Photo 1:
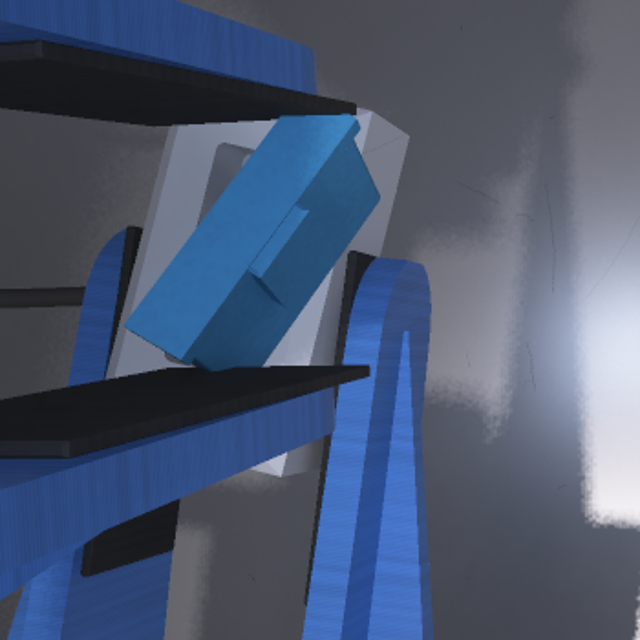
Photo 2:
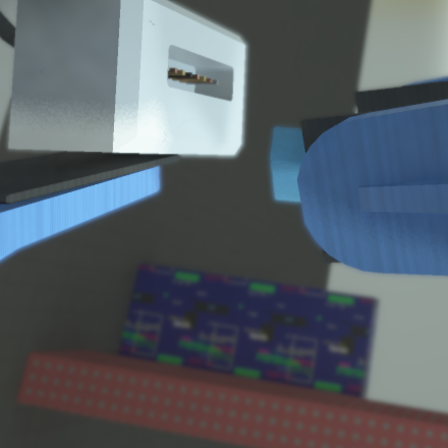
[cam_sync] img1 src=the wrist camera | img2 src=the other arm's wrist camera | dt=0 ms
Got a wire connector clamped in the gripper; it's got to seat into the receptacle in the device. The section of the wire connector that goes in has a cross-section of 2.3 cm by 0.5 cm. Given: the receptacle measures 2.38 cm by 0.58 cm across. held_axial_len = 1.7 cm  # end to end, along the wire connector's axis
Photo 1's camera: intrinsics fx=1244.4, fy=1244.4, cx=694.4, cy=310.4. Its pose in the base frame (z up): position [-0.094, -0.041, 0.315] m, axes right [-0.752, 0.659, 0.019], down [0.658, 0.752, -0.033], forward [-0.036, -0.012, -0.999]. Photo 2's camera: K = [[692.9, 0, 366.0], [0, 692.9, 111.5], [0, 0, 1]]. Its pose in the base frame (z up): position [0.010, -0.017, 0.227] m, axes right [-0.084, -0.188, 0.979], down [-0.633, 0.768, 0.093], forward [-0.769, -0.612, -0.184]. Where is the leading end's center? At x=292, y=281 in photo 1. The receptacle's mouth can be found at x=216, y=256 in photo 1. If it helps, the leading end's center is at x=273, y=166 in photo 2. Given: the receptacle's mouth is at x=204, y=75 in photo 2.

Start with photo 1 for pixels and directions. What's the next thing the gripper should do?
Tilt the wire connector's rear end 14° down in the image and 5° away from the camera, pivoting on its leading end. Turn it 16° counterclockwise, as seen from its rear end. Shift the wire connector 1 mm up in the image and 13 mm away from the camera. Then guide it straight in.
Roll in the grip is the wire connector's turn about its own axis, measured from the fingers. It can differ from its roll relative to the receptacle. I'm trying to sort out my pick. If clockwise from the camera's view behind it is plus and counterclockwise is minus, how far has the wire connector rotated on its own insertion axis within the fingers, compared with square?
33°
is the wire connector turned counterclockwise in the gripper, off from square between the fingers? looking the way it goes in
no
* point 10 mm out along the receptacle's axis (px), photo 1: x=171, y=246
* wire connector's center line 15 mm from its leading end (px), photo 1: x=250, y=227
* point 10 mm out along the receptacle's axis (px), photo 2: x=268, y=76
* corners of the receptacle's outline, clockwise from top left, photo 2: x=168, y=43, x=234, y=67, x=232, y=101, x=166, y=86
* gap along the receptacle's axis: 12 mm
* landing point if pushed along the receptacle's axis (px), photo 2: x=198, y=164
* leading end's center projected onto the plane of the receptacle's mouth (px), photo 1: x=334, y=289
